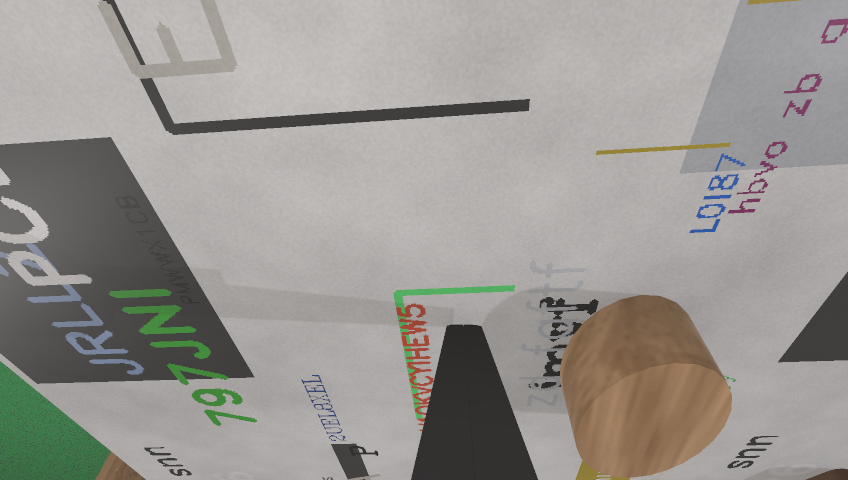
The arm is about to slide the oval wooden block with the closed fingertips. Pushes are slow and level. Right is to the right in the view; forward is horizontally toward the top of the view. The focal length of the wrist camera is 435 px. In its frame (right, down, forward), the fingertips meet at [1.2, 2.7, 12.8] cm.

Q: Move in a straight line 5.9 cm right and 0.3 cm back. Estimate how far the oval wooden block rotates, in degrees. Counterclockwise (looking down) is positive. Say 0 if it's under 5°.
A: -37

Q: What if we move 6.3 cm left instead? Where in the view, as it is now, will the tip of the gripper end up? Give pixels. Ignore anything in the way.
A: [252, 328]

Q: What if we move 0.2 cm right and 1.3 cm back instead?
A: [465, 357]
